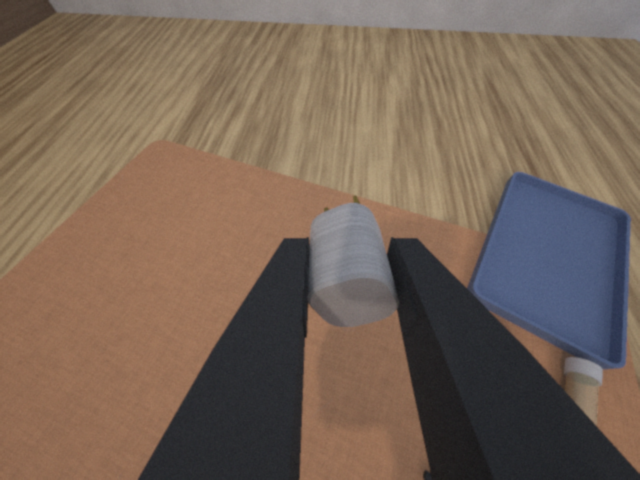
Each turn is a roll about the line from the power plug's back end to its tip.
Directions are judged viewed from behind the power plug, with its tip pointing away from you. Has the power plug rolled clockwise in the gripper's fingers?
no
